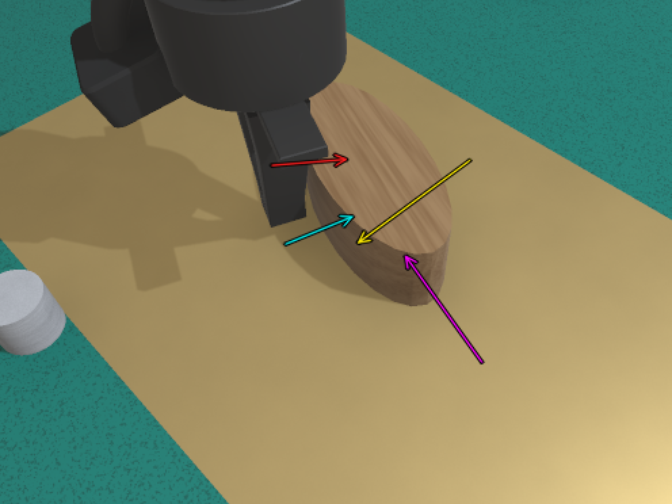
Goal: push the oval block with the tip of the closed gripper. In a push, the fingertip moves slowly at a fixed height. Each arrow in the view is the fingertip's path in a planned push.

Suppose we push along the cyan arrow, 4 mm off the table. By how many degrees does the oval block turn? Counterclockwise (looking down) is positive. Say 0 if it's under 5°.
0
